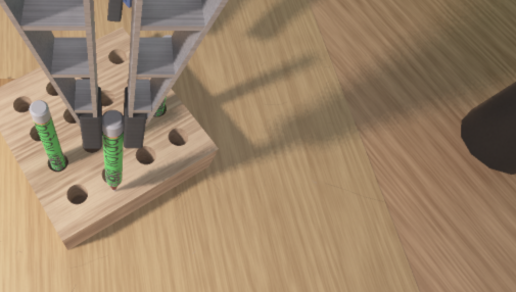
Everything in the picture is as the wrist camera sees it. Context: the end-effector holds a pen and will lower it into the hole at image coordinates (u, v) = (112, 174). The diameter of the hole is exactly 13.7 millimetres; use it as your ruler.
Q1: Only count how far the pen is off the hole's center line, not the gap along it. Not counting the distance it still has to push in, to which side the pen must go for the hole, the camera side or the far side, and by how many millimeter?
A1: To the far side, 11.6 mm.
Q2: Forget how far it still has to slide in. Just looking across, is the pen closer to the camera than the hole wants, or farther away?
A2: closer
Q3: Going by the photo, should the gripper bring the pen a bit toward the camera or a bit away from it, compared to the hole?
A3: A bit away from the camera, 11.6 mm.
